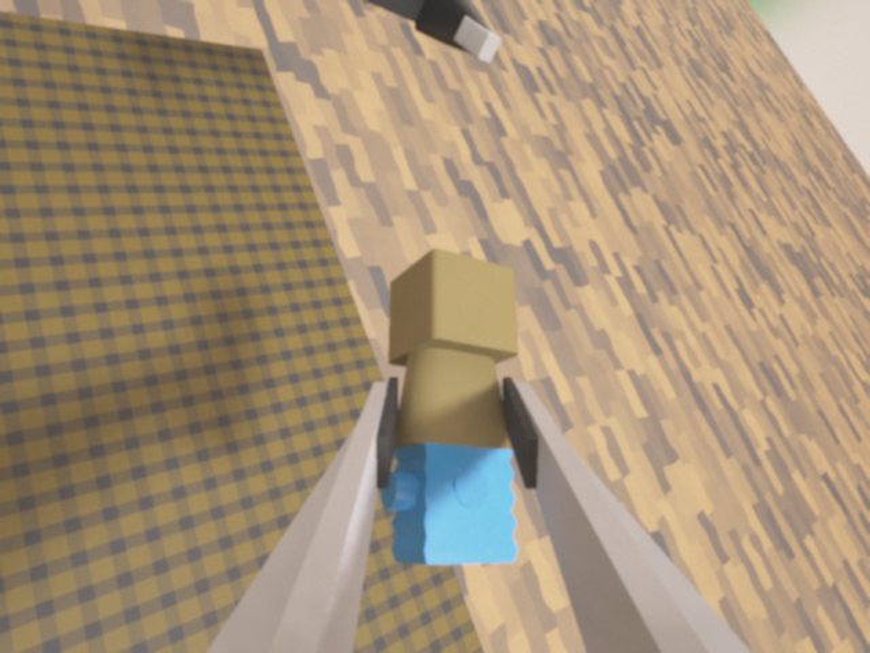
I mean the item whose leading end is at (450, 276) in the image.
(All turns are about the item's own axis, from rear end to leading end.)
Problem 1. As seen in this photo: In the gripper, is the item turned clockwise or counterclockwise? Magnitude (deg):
30 deg clockwise

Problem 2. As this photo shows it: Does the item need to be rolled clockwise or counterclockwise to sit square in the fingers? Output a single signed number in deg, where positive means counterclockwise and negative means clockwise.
30

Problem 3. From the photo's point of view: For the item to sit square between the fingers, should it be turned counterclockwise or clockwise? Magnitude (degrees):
30 deg counterclockwise

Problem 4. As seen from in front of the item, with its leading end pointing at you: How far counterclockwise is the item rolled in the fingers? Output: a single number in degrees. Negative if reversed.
30
